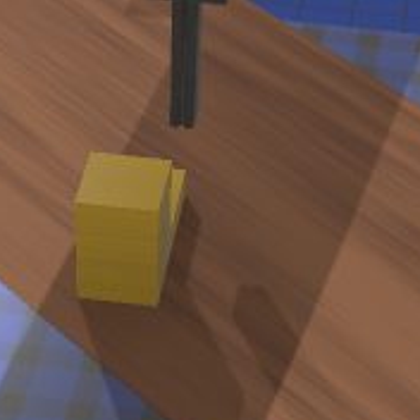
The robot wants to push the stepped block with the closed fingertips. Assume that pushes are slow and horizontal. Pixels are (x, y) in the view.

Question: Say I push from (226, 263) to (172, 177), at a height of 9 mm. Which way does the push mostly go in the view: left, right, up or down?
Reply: up

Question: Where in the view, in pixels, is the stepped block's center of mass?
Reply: (128, 223)

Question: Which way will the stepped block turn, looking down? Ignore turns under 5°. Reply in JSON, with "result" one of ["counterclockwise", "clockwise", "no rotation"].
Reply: {"result": "counterclockwise"}
